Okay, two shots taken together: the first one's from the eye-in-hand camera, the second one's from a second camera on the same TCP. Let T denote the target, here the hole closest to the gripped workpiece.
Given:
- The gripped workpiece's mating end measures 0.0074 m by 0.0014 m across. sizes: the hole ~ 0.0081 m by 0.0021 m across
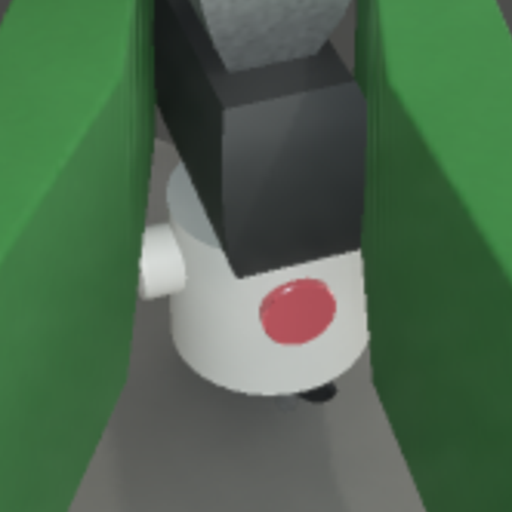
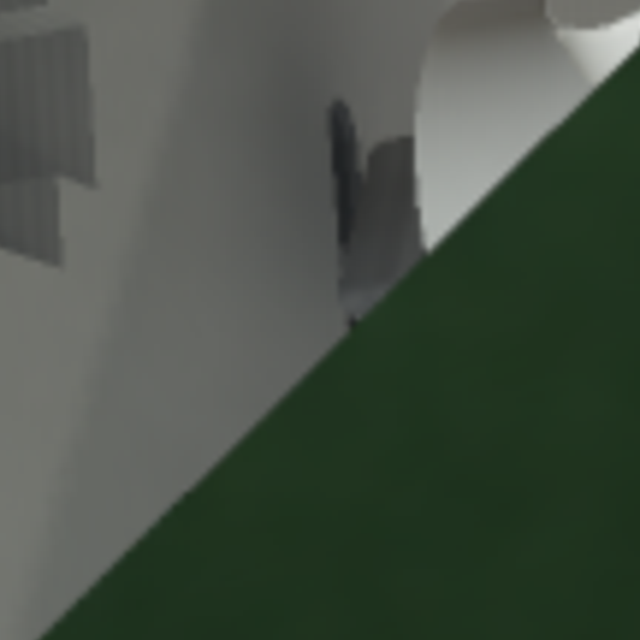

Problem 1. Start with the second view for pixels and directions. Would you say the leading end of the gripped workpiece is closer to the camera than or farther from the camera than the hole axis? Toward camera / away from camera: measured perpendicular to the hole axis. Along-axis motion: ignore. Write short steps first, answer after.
The second view: tip at (362, 230), hole at (351, 223)
The first view: tip at (274, 376), hole at (282, 371)
Let g be the gap along the axis, d the offset away from the second view's camera, and s the offset downward in the second view
s ≈ 0.3 mm
In the second view it looks 0.3 mm out along the axis: 0.95 g + 0.31 d = 0.3
In the first view it looks -0.6 mm across the axis (right is positive): 0.44 d + 0.9 s = -0.6
Solving: g = 1.0 mm, d = -2.0 mm
Answer: Closer

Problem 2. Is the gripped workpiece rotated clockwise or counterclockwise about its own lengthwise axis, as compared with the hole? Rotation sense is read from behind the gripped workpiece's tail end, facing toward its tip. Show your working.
Across its tip, its midline runs from (353, 215) to (371, 244)
Matched to the hole, that would run from (353, 227) to (372, 233)
So it's rolled about 33° clockwise
Answer: Clockwise

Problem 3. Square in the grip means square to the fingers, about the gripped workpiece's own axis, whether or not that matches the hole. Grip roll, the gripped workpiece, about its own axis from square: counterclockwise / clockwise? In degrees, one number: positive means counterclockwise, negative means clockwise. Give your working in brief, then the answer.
Across its tip, its midline runs from (353, 215) to (371, 244)
Square in the fingers, that would run from (355, 211) to (370, 248)
So it's rolled about 17° counterclockwise
Answer: +17

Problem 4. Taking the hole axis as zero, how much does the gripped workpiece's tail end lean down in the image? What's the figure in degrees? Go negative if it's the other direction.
-1

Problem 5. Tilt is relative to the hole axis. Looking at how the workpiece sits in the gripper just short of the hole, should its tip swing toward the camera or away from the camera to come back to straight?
Its tip should swing 6° toward the camera.

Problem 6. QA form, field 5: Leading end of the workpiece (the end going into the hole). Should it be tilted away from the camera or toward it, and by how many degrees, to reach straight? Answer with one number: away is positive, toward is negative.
-6°

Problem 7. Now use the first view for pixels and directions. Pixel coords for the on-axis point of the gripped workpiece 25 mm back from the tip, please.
(253, 68)

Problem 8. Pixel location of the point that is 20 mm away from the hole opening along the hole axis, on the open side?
(288, 119)

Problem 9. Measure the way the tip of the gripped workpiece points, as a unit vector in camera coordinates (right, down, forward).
[0.05, 0.88, 0.47]

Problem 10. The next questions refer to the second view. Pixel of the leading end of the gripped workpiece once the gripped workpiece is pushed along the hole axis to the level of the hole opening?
(334, 235)

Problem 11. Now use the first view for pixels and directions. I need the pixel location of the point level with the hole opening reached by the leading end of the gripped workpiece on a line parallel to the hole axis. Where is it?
(274, 387)

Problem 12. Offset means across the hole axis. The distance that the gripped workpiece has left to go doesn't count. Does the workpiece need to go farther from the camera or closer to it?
Farther from the camera, by 1.7 mm.

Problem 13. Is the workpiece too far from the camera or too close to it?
Too close to the camera, by 1.7 mm.
